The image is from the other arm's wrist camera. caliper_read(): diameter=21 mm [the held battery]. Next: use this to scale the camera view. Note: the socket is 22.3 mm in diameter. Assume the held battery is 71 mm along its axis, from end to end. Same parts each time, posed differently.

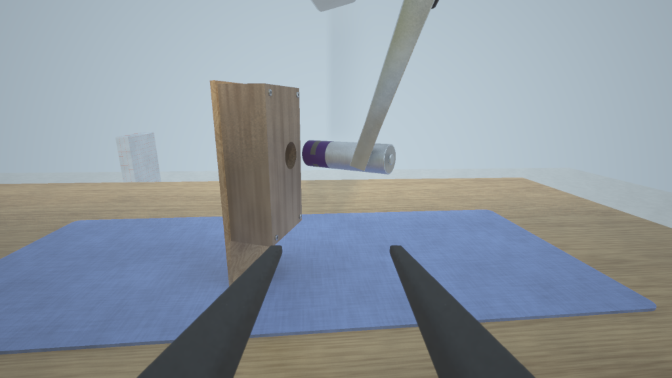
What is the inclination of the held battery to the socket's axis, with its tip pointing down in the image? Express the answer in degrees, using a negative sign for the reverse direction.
-1.1
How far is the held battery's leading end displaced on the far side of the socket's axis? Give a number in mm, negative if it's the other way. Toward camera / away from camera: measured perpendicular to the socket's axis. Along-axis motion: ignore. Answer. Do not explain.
2.9

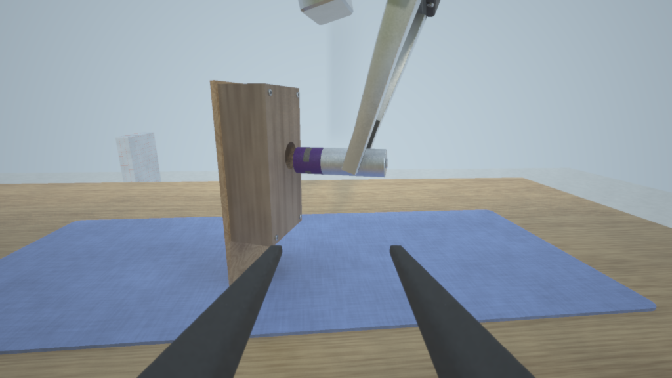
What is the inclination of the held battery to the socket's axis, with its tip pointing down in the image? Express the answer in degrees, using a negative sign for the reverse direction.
1.4
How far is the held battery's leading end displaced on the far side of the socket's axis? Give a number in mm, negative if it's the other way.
-3.8

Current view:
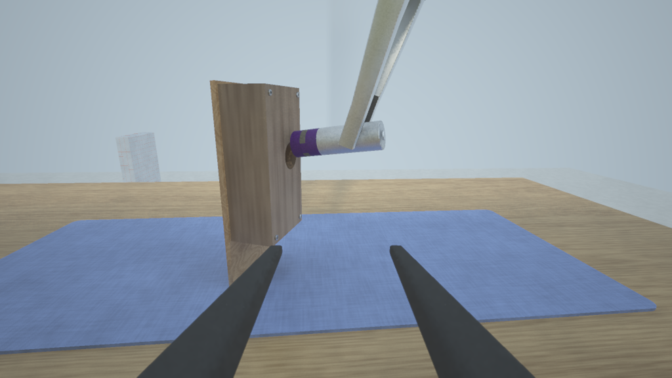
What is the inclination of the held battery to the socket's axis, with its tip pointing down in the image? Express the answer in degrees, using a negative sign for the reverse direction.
7.6
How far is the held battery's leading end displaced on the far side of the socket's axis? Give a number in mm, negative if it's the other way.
-2.8

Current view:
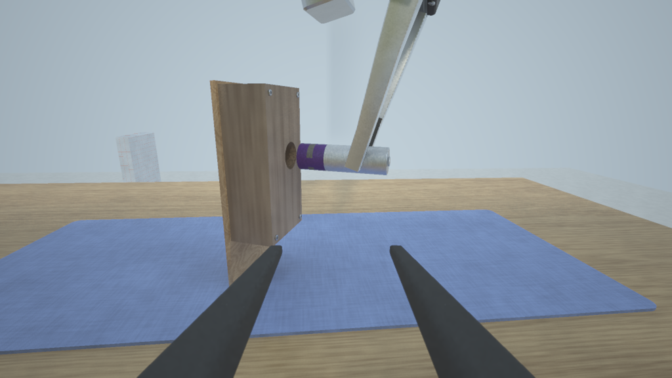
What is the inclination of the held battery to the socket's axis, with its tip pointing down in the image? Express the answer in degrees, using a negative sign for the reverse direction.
0.0
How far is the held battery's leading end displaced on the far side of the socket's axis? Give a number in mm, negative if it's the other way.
0.0

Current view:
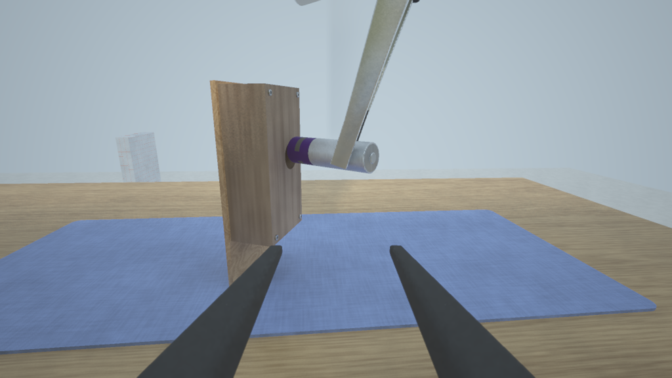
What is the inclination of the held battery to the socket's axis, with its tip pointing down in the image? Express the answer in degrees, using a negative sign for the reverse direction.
-2.5
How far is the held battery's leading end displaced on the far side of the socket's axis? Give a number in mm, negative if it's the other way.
-2.9

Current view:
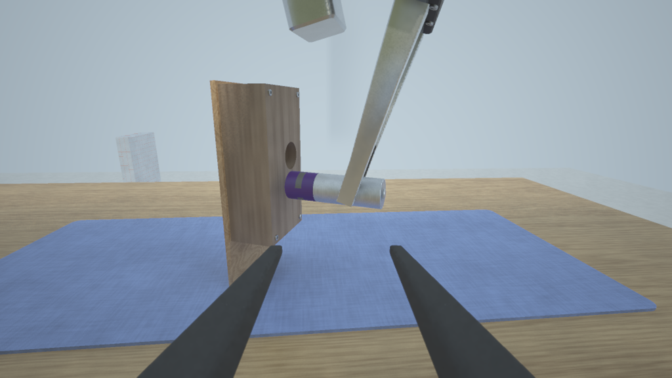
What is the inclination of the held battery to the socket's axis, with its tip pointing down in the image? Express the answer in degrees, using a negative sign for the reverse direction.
-0.6
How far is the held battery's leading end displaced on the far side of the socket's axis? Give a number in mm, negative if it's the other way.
-18.5

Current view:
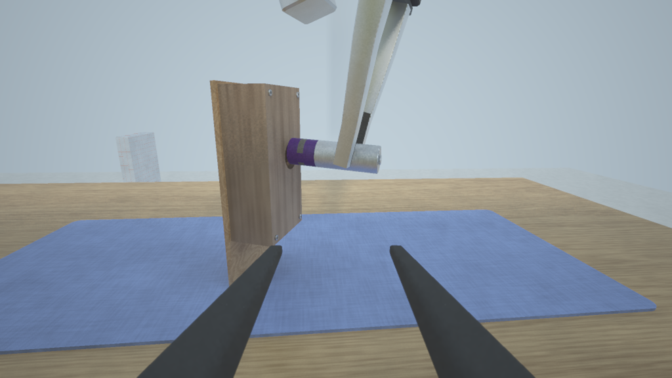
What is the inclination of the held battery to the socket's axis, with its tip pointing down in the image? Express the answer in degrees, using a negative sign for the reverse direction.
-2.5
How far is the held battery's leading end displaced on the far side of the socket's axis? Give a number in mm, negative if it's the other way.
-5.3

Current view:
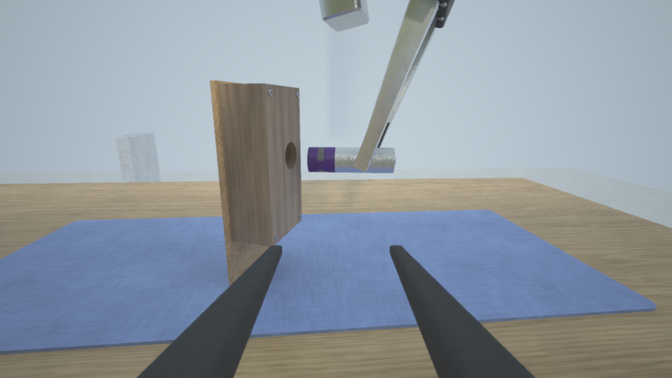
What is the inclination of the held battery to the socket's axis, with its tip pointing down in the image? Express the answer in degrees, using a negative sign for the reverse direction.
2.7
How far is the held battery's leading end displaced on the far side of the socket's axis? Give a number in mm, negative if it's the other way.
9.2
